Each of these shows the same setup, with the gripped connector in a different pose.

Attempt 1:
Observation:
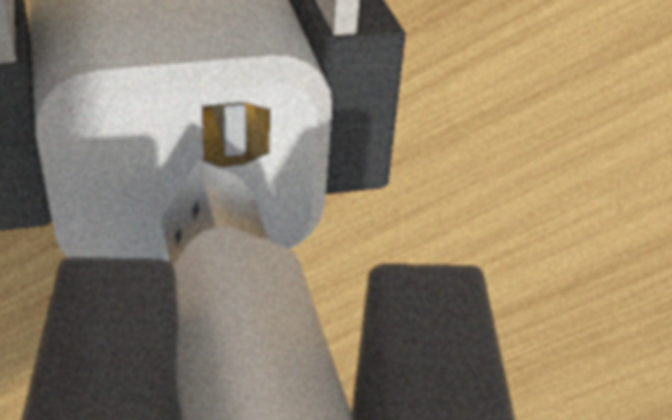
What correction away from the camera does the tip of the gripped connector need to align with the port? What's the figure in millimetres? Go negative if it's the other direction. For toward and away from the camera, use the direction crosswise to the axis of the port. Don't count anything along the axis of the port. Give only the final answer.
1

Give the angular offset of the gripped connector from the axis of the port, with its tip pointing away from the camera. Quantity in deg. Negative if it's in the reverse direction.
0

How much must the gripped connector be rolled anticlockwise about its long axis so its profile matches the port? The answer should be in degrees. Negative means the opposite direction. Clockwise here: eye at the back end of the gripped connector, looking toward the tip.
32

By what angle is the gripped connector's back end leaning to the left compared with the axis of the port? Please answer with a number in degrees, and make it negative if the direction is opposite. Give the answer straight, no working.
0

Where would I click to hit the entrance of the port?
[236, 135]

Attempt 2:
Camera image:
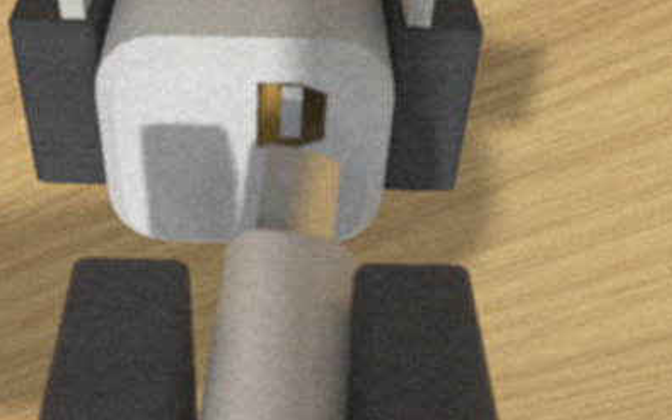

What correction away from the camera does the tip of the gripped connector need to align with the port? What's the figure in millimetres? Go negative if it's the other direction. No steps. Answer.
1

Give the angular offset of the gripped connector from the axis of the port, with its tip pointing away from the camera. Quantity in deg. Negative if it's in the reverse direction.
-9

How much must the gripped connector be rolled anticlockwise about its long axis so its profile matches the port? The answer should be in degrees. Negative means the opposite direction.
6

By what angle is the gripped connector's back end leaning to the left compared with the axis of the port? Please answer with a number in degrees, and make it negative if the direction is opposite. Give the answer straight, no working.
6

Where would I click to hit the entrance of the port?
[291, 116]

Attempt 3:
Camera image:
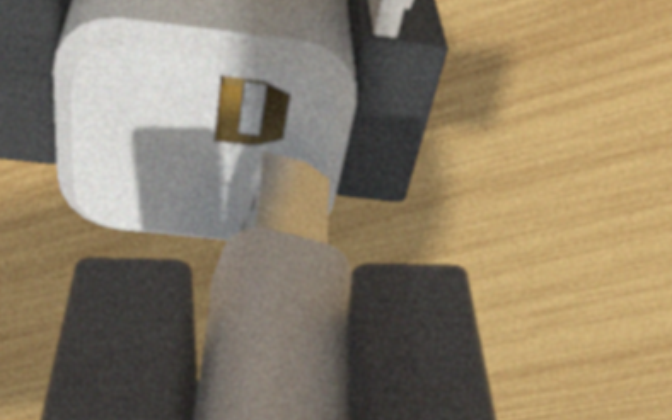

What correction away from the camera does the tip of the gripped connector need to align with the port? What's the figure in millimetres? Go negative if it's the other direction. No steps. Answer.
-1

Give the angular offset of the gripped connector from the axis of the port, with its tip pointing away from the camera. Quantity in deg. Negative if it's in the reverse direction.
-4

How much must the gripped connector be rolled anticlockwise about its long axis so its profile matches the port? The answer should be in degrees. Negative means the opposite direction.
10

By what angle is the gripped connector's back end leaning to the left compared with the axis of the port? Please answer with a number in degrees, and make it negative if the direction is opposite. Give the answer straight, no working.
3

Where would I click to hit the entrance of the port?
[252, 113]

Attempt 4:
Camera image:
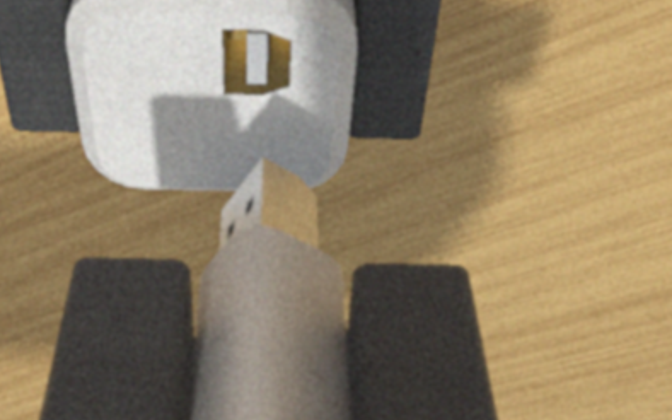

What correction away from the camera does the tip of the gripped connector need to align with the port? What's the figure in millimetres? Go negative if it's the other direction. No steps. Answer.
-4

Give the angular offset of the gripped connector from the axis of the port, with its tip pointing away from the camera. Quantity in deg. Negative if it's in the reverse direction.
2

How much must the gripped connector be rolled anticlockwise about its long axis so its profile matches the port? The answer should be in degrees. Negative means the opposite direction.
31

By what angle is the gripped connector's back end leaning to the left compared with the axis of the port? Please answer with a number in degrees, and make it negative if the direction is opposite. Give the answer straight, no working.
0

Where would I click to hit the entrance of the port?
[256, 63]

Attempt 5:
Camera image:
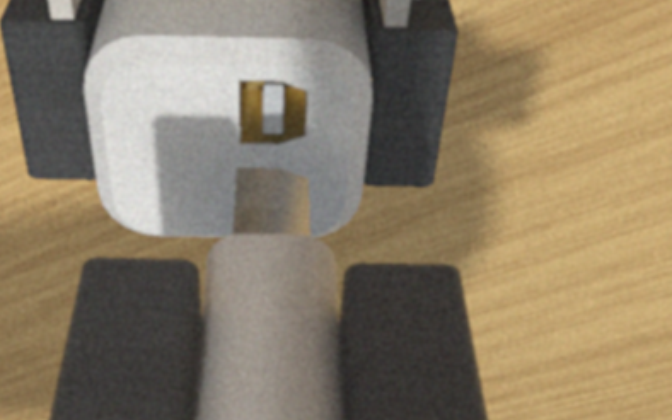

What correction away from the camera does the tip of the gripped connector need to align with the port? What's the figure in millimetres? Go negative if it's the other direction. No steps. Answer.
0

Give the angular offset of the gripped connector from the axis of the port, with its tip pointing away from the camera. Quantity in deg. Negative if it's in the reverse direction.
0

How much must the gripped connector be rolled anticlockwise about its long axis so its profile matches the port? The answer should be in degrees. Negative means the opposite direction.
0

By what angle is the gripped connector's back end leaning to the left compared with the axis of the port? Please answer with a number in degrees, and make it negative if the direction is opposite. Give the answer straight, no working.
0

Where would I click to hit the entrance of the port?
[273, 113]

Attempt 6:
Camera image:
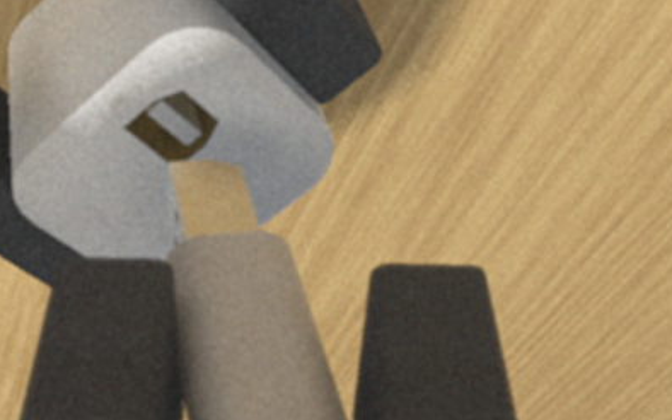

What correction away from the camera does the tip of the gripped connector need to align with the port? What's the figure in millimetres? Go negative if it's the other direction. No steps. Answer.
0

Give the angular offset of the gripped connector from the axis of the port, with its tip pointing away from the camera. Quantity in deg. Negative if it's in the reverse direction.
-2

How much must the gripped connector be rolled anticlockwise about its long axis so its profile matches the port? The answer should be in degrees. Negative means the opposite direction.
44

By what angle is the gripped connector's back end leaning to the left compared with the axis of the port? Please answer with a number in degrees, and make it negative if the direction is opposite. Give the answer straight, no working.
-1

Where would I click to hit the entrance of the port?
[175, 127]

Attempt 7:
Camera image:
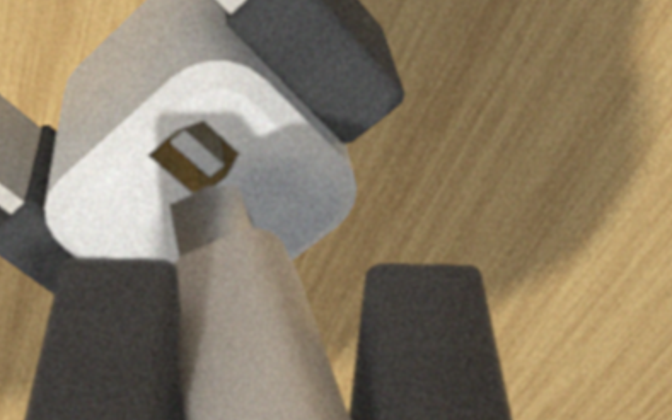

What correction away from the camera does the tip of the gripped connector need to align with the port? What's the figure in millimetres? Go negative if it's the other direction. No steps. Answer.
0

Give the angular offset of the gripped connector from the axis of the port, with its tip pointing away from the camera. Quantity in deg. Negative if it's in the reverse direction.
4

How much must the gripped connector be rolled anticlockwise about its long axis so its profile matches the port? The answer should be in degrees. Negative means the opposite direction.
20

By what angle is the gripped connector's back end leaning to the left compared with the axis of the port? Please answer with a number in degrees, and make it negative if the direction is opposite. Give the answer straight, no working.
-6

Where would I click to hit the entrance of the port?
[197, 157]

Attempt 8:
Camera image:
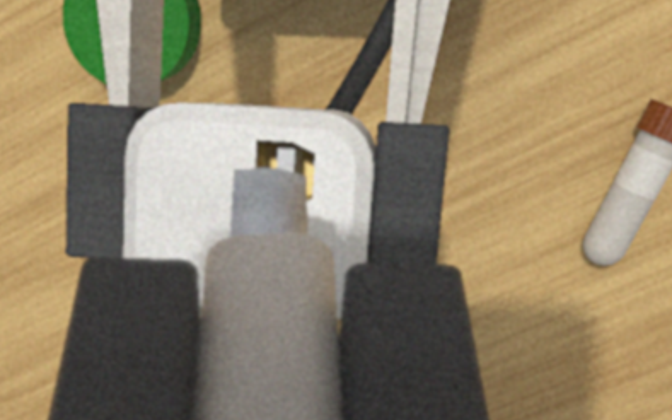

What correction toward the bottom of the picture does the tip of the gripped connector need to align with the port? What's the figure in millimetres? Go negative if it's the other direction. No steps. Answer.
-1

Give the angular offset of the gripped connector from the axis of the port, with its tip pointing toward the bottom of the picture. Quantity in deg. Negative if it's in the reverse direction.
-32

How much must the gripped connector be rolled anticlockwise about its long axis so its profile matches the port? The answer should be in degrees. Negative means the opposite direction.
-4

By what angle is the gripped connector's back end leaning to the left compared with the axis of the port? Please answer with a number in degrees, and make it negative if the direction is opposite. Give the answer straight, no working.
-5

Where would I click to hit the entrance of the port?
[284, 174]
